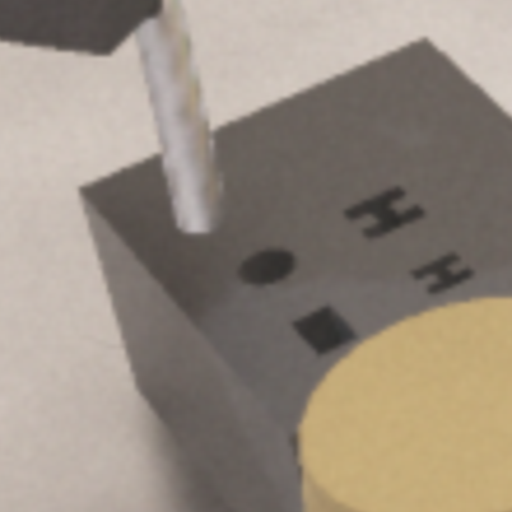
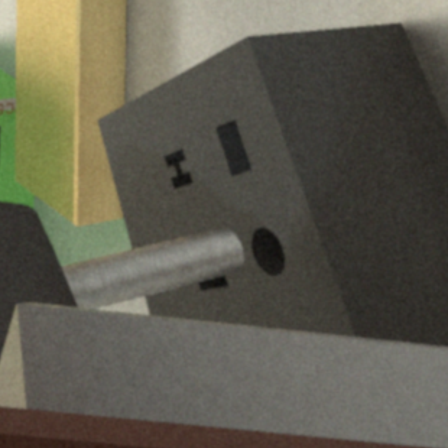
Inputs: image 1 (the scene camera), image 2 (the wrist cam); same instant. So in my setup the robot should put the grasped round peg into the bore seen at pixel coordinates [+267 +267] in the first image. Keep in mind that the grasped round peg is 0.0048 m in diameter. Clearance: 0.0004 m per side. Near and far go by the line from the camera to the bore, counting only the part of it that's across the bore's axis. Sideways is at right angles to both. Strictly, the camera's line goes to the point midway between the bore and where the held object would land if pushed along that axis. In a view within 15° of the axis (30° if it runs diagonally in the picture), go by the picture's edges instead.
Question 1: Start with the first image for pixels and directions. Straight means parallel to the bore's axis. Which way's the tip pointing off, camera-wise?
Toward the camera.
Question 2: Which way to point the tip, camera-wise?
Away from the camera.
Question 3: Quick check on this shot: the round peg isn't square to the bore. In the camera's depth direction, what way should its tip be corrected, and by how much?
Away from the camera, 2°
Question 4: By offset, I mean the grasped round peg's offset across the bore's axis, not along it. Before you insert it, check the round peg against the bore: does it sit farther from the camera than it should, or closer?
Closer
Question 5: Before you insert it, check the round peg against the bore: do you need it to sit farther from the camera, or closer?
Farther
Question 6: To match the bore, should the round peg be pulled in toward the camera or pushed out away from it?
Pushed out
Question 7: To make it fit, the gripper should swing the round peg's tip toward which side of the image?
Right
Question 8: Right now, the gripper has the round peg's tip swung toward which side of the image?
Left
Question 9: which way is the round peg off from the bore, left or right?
left
